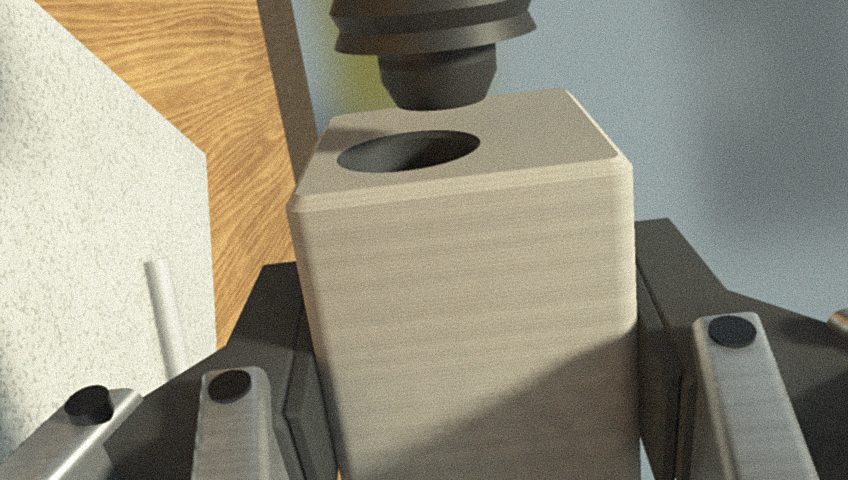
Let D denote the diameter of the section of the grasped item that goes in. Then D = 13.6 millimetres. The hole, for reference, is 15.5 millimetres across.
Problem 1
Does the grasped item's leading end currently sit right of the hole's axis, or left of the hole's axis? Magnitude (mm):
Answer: 4.6 mm right
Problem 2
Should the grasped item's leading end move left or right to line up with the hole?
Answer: Left
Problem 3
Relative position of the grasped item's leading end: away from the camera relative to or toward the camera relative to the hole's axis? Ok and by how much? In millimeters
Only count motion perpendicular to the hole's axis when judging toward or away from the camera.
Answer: 1.9 mm away
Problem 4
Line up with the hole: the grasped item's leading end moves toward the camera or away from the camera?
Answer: Toward
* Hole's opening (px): (408, 149)
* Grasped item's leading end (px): (441, 100)
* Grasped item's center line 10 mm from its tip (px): (432, 13)
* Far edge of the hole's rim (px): (407, 133)
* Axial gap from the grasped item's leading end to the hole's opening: 4.9 mm
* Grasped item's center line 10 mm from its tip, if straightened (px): (430, 13)
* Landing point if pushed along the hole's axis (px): (446, 140)
